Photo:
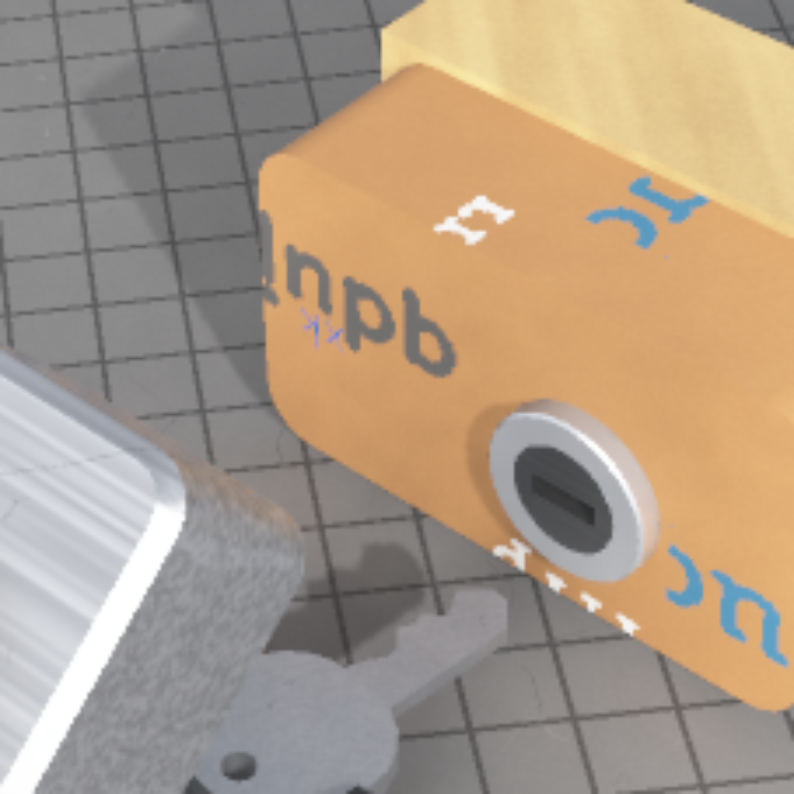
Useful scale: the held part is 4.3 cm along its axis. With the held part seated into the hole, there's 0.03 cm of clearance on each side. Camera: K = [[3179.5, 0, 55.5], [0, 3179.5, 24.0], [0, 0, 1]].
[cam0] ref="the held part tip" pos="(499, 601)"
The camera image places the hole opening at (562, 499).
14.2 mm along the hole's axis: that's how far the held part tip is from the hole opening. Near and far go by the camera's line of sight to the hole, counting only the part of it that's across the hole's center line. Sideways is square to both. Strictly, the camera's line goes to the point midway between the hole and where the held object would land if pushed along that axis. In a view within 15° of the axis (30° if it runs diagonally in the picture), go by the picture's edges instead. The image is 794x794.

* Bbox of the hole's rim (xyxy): [531, 472, 594, 526]
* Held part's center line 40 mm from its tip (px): (228, 783)
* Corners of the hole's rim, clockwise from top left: (531, 472), (594, 508), (594, 526), (531, 491)
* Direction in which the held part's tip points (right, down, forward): [0.79, -0.40, 0.46]
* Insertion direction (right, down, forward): [0.72, -0.43, 0.55]
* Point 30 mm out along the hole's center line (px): (391, 640)

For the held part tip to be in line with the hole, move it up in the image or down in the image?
Up

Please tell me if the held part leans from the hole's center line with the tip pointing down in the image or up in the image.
Down

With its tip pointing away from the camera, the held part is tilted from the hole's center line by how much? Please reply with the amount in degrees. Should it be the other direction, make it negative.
-4.6

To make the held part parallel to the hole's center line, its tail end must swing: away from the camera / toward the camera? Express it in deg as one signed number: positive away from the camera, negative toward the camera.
-4.6
